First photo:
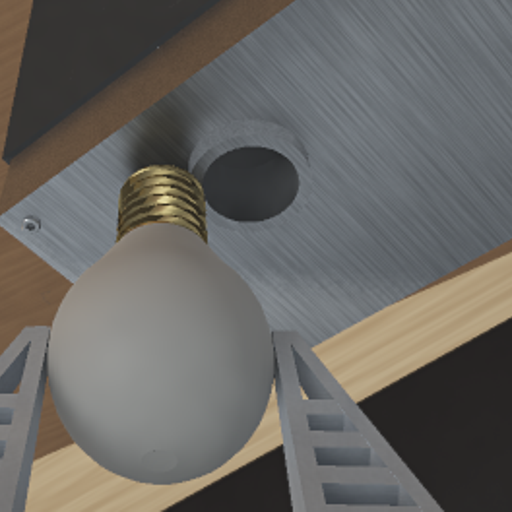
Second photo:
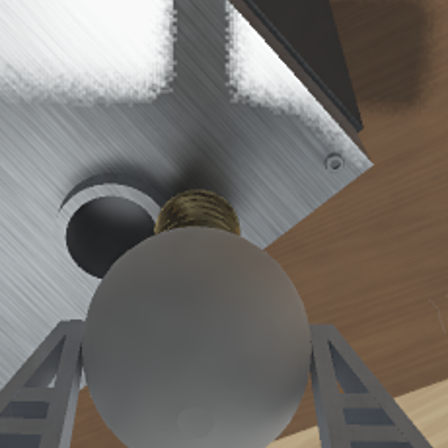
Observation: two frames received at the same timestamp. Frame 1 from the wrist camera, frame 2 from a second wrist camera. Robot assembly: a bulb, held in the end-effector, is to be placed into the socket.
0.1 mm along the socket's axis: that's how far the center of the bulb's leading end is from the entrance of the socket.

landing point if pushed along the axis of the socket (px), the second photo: (197, 226)
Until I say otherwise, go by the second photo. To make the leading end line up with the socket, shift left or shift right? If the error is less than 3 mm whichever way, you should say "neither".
left
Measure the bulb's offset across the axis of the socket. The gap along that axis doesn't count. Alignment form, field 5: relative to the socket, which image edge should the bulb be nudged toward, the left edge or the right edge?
Left edge
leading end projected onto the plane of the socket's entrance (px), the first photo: (162, 196)
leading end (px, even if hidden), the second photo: (197, 226)
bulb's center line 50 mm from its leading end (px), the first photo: (159, 428)
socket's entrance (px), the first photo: (250, 185)
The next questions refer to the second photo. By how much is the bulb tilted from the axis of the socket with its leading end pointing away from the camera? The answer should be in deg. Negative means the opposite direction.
0
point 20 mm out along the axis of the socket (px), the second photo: (100, 294)
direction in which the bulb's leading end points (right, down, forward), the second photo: [0.02, -0.25, 0.97]
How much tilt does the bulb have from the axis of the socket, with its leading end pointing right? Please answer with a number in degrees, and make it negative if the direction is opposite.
0
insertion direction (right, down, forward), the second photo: [0.02, -0.25, 0.97]
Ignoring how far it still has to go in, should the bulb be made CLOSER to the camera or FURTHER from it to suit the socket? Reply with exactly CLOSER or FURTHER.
FURTHER
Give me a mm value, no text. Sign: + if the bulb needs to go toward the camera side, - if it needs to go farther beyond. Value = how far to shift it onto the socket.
-4.8
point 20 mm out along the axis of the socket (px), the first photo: (260, 260)
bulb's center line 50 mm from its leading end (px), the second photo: (195, 397)
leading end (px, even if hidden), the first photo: (162, 196)
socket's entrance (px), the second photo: (112, 238)
